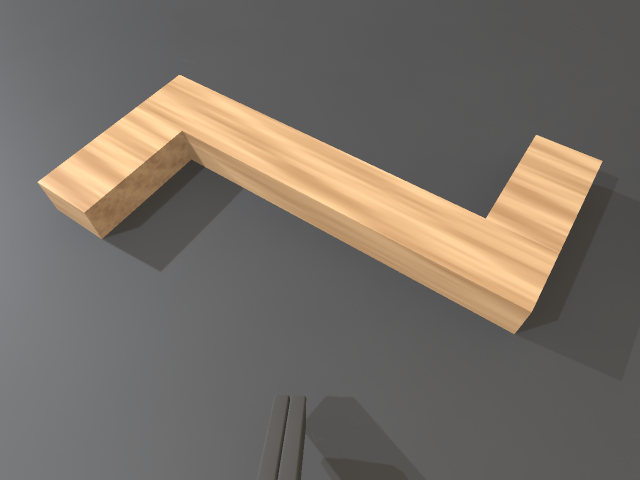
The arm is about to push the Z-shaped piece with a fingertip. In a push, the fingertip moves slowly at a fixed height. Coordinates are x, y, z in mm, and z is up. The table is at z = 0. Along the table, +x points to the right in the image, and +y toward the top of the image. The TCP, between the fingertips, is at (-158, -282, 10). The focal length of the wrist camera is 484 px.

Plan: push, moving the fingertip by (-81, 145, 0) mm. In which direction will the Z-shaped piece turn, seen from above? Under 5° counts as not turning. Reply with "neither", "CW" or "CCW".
CW
